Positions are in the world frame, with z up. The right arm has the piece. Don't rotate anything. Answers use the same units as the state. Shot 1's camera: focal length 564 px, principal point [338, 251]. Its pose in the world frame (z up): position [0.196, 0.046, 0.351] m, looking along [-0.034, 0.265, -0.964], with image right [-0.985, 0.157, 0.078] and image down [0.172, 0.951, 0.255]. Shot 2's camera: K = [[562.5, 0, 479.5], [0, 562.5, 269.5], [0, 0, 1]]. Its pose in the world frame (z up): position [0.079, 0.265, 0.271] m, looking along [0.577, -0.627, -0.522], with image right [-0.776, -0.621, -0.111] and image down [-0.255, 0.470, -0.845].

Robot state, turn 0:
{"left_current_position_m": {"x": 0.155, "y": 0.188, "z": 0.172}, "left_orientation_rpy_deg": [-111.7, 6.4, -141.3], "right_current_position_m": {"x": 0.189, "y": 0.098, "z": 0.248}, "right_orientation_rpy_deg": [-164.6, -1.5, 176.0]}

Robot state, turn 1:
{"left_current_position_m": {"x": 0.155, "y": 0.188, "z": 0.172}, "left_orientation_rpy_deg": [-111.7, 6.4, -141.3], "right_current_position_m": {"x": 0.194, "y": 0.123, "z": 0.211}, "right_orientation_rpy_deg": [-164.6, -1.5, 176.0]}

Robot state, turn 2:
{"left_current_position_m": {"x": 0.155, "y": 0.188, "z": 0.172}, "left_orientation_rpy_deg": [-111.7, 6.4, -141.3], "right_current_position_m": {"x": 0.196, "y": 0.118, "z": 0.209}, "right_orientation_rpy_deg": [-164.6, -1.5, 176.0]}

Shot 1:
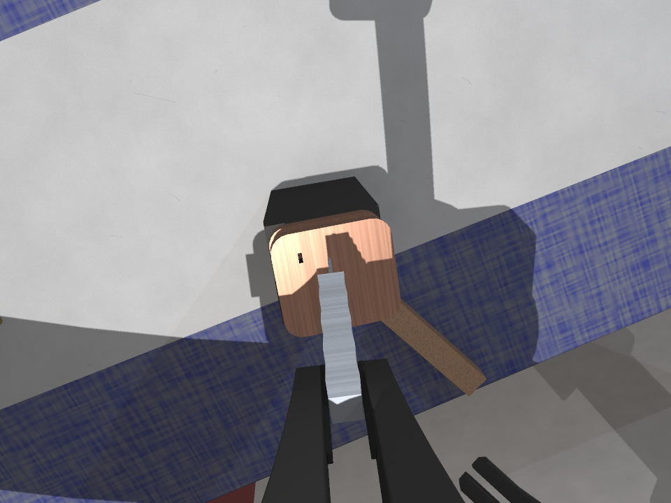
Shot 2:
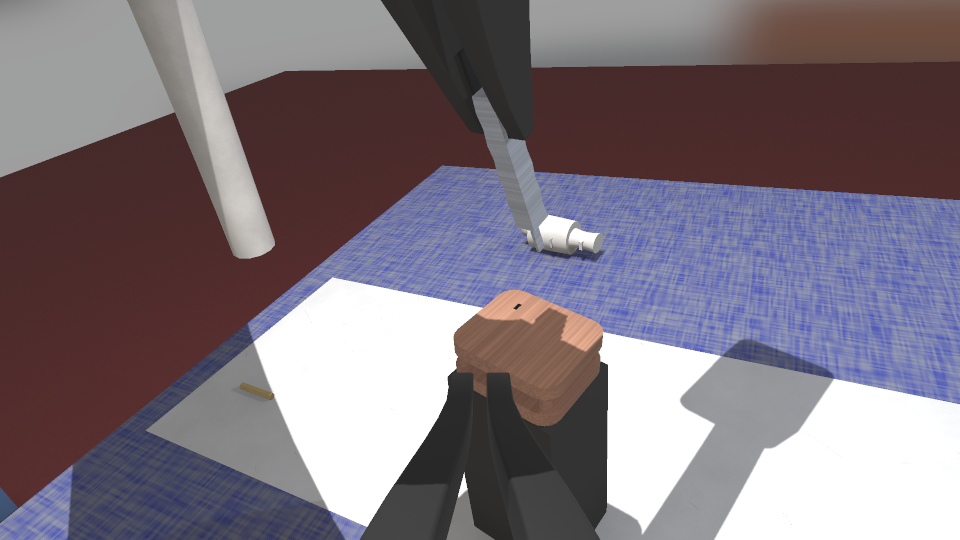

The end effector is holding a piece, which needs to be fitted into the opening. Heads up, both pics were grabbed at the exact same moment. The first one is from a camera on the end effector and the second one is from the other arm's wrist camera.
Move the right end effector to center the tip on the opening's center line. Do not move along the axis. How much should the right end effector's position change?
{"x": 0.009, "y": 0.005, "z": 0.001}

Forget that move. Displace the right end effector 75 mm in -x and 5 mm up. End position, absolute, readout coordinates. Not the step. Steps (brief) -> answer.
Now at {"x": 0.196, "y": 0.118, "z": 0.209}
Move by {"x": -0.075, "y": 0.000, "z": 0.005}
x: 0.196 - 0.075 = 0.121
y: 0.118 + 0.000 = 0.118
z: 0.209 + 0.005 = 0.214
Answer: {"x": 0.121, "y": 0.118, "z": 0.214}
